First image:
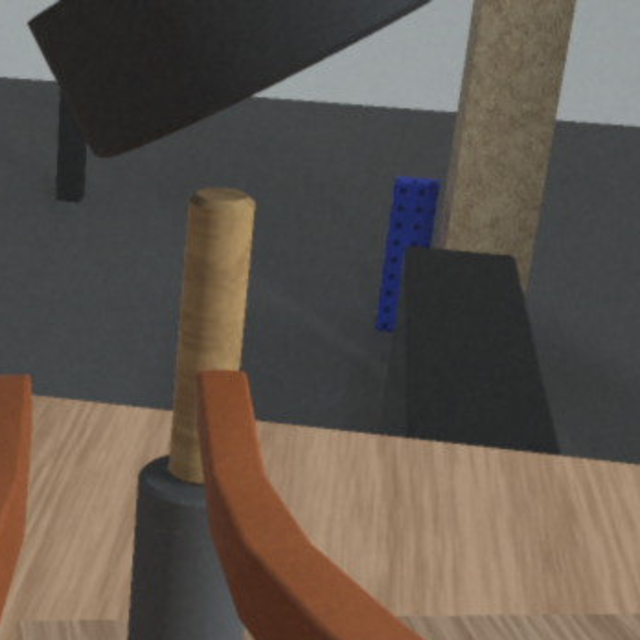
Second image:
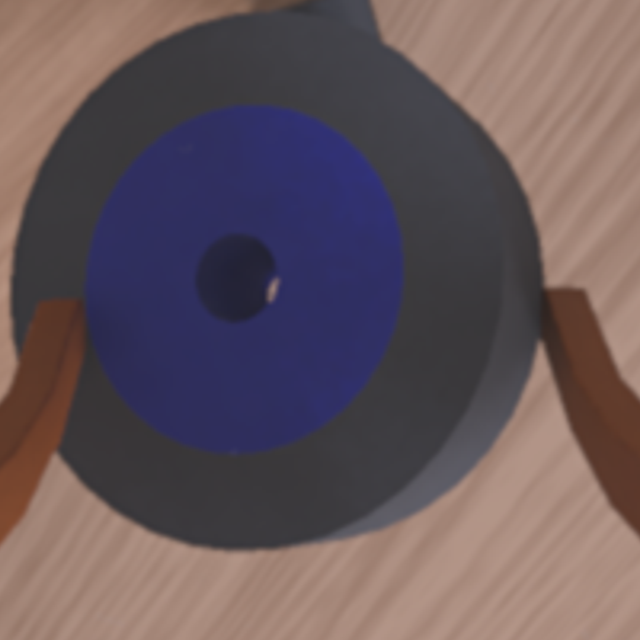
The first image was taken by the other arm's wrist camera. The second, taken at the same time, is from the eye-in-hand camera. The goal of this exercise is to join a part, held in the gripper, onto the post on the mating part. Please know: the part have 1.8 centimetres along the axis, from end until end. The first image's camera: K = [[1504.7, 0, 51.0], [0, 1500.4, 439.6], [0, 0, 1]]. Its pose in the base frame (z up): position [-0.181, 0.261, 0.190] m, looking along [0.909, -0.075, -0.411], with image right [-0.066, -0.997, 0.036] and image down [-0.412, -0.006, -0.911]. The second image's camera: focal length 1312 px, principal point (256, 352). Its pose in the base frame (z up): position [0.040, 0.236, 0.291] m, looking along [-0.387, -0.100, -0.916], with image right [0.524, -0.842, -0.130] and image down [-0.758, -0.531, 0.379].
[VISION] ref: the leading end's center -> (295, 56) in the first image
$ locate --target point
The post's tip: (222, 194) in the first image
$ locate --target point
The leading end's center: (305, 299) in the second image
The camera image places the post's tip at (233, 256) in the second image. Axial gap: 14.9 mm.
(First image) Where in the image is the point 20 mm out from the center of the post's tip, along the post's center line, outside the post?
(237, 17)
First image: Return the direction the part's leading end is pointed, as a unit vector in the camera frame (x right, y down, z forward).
[0.46, 0.86, 0.21]
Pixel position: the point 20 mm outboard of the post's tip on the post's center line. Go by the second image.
(205, 316)
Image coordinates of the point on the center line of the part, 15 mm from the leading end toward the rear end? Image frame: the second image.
(247, 281)
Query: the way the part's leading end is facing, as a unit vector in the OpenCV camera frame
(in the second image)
[0.41, 0.08, 0.91]
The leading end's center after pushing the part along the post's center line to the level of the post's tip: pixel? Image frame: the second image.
(317, 255)
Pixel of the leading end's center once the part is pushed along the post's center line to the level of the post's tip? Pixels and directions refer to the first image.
(282, 183)
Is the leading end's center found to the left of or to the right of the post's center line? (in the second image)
Right
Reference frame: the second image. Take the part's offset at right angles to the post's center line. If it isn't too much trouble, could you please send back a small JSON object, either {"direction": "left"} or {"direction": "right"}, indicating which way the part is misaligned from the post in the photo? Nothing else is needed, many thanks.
{"direction": "right"}
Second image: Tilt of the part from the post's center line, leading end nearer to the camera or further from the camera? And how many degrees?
Further, 19.1 deg
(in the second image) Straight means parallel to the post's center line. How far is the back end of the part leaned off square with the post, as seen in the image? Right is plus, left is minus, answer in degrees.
-25.1°
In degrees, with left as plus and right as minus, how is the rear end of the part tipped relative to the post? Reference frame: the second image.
+25.1°
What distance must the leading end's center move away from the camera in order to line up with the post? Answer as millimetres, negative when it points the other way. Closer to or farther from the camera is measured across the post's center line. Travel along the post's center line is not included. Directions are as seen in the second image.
3.7
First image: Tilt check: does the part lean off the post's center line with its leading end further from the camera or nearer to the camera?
Nearer
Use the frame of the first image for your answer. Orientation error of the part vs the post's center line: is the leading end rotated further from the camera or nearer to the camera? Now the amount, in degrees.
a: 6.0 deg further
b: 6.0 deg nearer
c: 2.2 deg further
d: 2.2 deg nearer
b
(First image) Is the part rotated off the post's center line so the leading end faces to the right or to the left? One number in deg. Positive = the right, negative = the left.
30.7
